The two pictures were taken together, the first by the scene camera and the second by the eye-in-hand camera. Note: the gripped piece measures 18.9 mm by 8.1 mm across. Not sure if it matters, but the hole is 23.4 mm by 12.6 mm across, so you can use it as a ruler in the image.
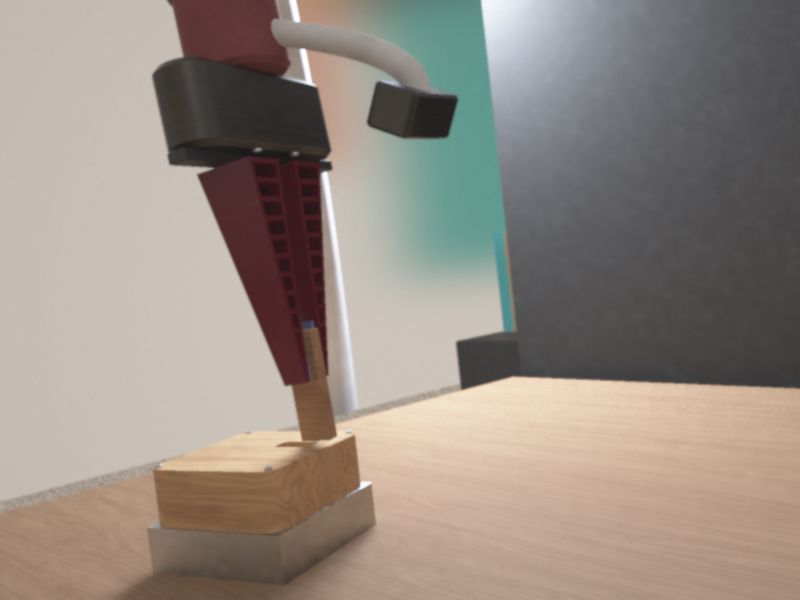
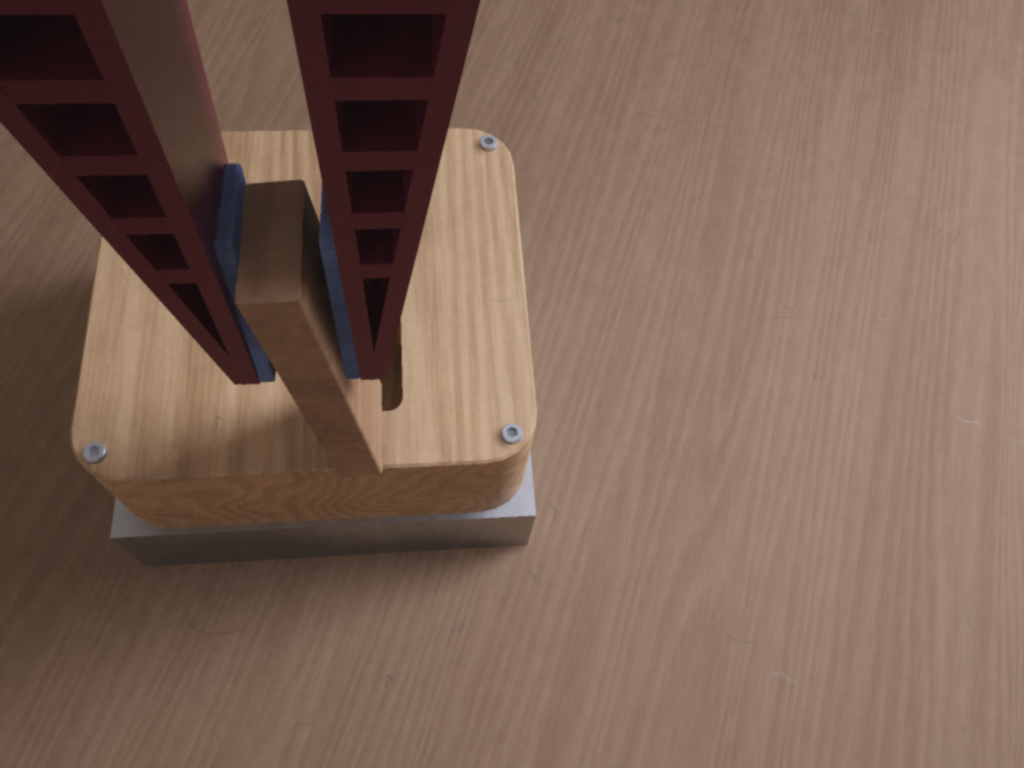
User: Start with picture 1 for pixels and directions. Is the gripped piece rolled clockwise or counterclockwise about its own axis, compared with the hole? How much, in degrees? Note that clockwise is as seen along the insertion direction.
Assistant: 0.0 degrees
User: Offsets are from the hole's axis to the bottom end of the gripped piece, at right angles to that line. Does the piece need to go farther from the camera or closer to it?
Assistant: Farther from the camera, by 11 mm.
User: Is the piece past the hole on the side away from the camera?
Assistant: No
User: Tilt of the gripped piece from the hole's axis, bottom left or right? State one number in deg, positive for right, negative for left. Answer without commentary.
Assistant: 3.8
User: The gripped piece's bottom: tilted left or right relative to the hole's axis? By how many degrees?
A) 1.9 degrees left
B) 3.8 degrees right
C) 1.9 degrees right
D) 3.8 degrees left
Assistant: B
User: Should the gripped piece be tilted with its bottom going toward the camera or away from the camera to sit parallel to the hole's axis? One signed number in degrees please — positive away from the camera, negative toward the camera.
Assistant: -4.1
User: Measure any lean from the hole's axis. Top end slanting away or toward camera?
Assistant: toward
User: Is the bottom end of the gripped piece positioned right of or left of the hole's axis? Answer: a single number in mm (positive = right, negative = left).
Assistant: 13
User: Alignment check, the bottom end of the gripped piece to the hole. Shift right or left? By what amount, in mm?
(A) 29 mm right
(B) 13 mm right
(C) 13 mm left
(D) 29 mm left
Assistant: C
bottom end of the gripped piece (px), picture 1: x=319, y=438
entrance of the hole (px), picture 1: x=296, y=444
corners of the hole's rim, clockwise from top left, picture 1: x=273, y=447, x=286, y=441, x=320, y=441, x=307, y=447
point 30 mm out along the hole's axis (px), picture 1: x=290, y=391
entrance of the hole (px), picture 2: x=370, y=358
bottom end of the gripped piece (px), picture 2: x=360, y=429
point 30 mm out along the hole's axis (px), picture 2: x=356, y=277
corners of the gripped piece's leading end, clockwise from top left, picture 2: x=340, y=386, x=381, y=382, x=382, y=474, x=338, y=477
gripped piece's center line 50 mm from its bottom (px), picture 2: x=292, y=285
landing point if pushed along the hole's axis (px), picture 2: x=362, y=436
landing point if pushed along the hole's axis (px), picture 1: x=320, y=445
